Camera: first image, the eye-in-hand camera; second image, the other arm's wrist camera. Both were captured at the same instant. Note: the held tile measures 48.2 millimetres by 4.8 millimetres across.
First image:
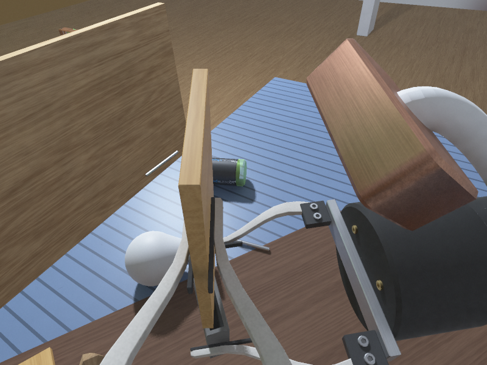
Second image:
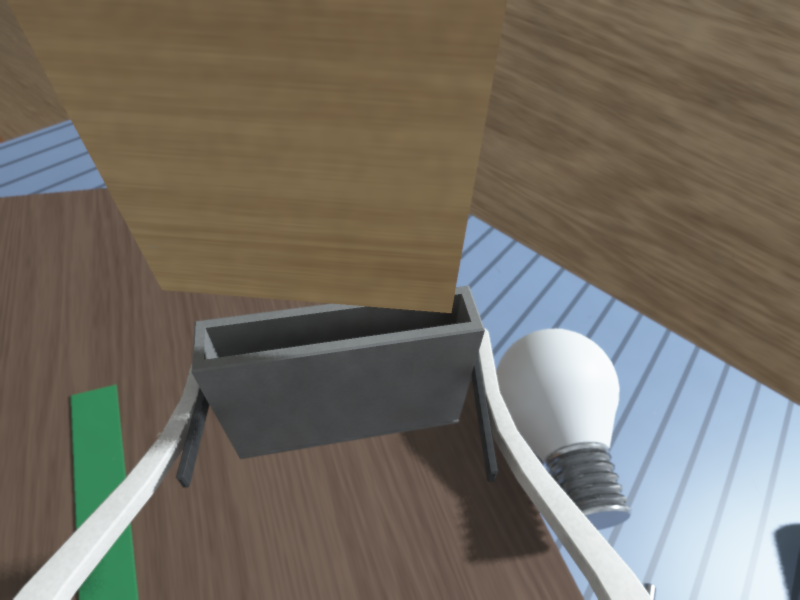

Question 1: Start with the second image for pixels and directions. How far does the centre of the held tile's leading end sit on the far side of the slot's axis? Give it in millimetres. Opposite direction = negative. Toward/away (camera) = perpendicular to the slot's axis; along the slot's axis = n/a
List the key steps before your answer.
The second image: leading end at [307, 291], slot at [340, 324]
The first image: leading end at [209, 277], slot at [205, 281]
Let g be the gap along the axis, d the offset away from the second image's camera, and s the offset to the right in the second image
s ≈ -4.9 mm
In the second image it looks 6.2 mm out along the axis: 0.58 g + 0.82 d + 0.03 s = 6.2
In the first image it looks 2.5 mm across the axis (right is positive): -0.99 d - 0.12 s = 2.5
Solving: g = 13.7 mm, d = -1.9 mm
Answer: -1.9
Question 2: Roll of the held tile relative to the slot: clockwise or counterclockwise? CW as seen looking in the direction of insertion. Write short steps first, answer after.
Across its leading end, its midline runs from [167, 279] to [451, 302]
Matched to the slot, that would run from [158, 310] to [446, 272]
So it's rolled about 16° clockwise
Answer: clockwise
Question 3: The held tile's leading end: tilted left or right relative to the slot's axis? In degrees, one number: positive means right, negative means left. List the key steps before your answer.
Leading end at [307, 291]
30 mm back along its center line: [279, 137]
If it were straight, that would be at [282, 136]
The difference has a component of 2.5 px left
At about 8.31 px/mm, that's 2.5 / 8.31 = 0.3 mm
Its rear end leans asin(0.3 / 30) = 1° that way, so its leading end points right
Answer: 1
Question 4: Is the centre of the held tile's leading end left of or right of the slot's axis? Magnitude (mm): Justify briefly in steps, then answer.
Leading end at [307, 291], slot at [340, 324]
Gap along the axis ≈ 13.7 mm
Pushed straight in, it lands at [315, 336]
Its miss has a component of 25.9 px left
Scale that way ≈ 5.29 px/mm
Offset = 25.9 / 5.29 = 4.9 mm
Answer: 4.9 mm left
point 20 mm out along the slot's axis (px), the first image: [203, 263]
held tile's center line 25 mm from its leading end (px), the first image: [207, 252]
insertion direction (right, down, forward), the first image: [-0.03, 0.66, 0.75]
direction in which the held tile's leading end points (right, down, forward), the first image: [-0.03, 0.66, 0.75]
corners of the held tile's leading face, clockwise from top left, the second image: [172, 269], [451, 291], [451, 313], [162, 290]
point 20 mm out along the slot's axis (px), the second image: [333, 253]
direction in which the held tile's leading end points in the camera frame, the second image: [-0.02, 0.61, 0.79]
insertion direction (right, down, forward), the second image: [-0.03, 0.61, 0.79]
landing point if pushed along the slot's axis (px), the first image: [210, 288]
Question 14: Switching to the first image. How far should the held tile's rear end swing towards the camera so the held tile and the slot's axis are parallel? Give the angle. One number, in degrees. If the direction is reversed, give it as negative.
-1
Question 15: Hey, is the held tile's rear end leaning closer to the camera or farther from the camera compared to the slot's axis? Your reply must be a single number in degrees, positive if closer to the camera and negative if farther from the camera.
1
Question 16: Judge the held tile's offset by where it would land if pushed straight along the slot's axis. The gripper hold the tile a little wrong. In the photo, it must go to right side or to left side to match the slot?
Left side
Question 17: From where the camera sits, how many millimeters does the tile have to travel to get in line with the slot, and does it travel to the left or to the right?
2.6 mm, to the left
